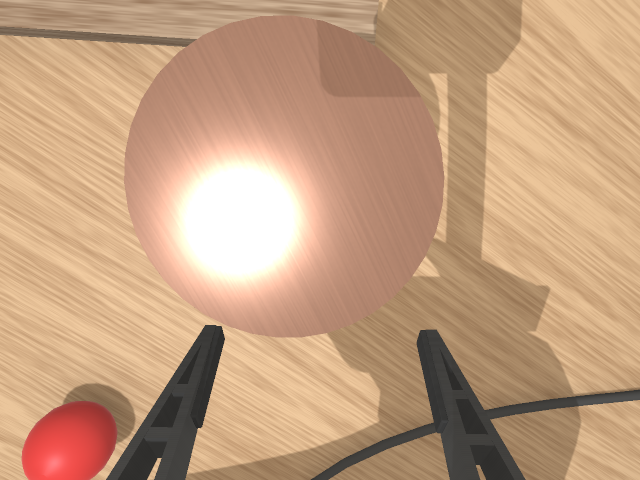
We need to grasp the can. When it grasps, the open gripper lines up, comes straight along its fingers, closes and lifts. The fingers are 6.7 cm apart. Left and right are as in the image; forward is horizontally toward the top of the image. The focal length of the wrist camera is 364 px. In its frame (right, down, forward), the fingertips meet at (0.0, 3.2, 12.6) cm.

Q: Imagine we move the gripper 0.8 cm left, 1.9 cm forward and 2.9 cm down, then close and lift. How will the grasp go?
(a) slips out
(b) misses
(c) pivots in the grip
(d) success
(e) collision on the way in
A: a

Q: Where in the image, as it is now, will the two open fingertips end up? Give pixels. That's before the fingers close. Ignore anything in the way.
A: (220, 256) and (384, 259)
